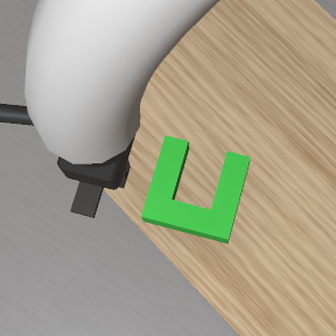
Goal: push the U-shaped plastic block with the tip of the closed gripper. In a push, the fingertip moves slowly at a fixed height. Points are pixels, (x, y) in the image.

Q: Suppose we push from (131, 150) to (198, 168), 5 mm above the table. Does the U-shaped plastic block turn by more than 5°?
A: Yes.
